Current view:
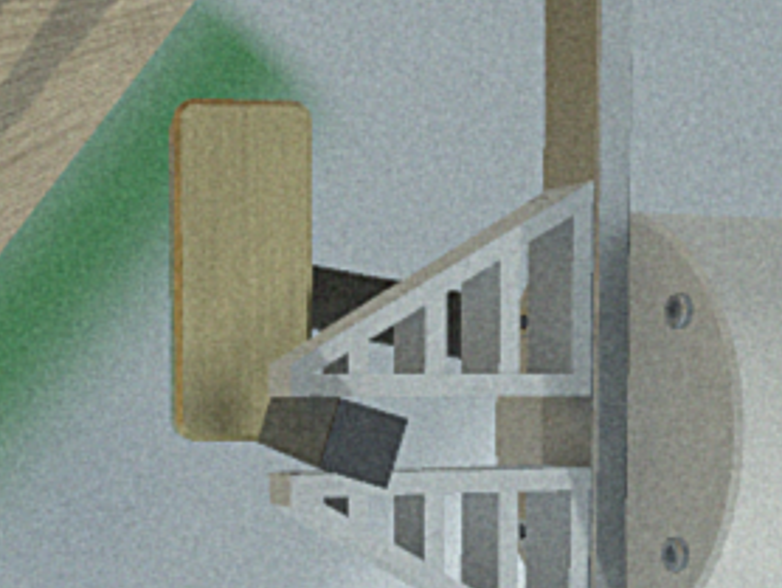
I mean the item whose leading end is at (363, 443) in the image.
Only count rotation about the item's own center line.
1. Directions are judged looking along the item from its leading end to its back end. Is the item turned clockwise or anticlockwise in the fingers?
Clockwise
